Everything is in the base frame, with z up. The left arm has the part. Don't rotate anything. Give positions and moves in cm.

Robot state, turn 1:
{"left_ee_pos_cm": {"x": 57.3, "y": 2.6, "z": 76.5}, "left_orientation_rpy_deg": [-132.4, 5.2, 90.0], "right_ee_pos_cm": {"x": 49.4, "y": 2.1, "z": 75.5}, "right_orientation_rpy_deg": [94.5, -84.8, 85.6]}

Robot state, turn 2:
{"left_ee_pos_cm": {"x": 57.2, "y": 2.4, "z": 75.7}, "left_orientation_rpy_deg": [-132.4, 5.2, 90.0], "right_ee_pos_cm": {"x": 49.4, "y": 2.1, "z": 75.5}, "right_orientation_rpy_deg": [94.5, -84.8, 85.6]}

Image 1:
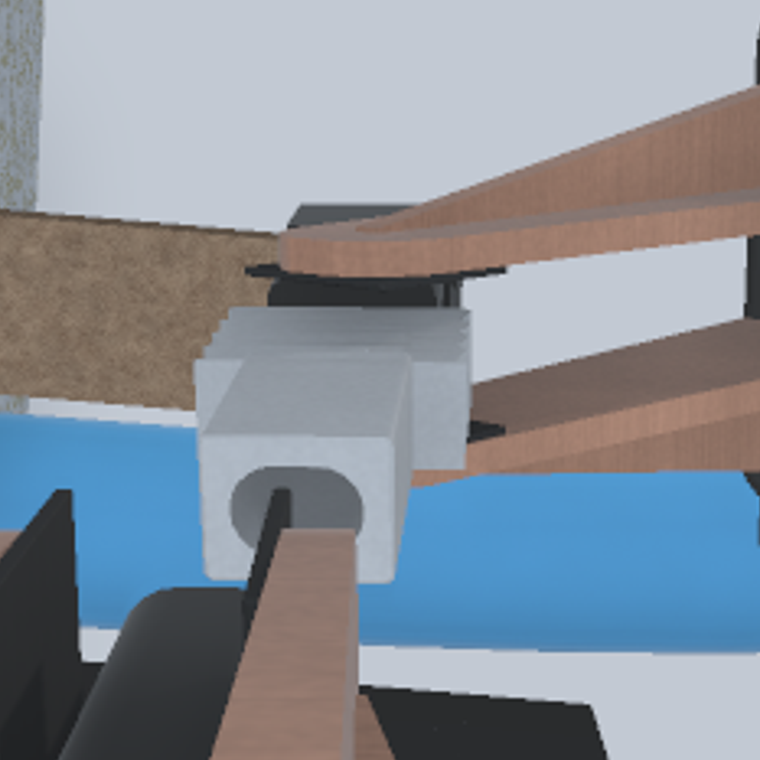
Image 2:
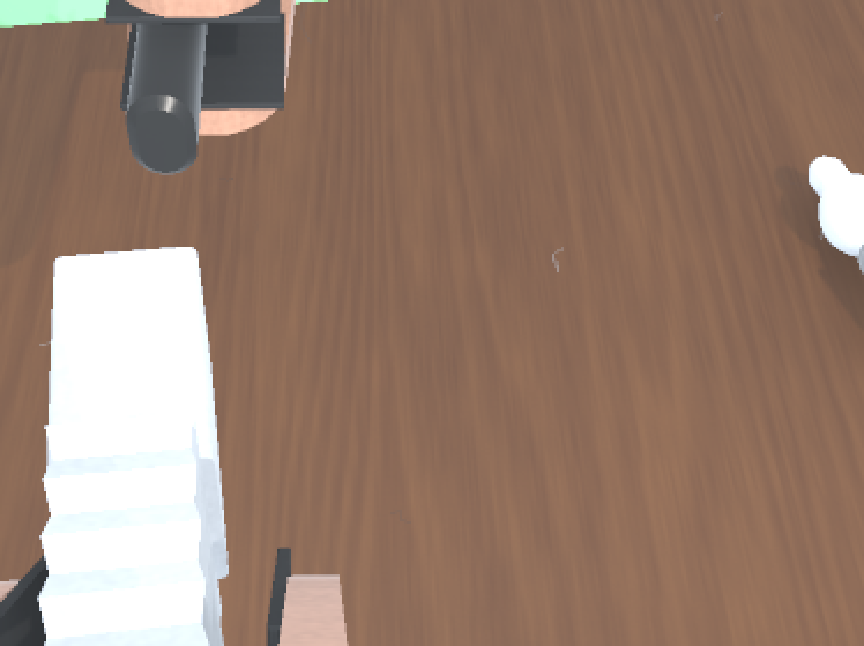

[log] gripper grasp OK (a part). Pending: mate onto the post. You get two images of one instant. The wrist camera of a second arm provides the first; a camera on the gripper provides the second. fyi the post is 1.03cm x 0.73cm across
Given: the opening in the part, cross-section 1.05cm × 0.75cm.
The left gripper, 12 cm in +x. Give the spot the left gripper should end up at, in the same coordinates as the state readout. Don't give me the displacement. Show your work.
Now at {"x": 57.2, "y": 2.4, "z": 75.7}
Move by {"x": 12.0, "y": 0.0, "z": 0.0}
x: 57.2 + 12.0 = 69.2
y: 2.4 + 0.0 = 2.4
z: 75.7 + 0.0 = 75.7
Answer: {"x": 69.2, "y": 2.4, "z": 75.7}

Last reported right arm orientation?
[94.5, -84.8, 85.6]

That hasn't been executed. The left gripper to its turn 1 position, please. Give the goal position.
{"x": 57.3, "y": 2.6, "z": 76.5}
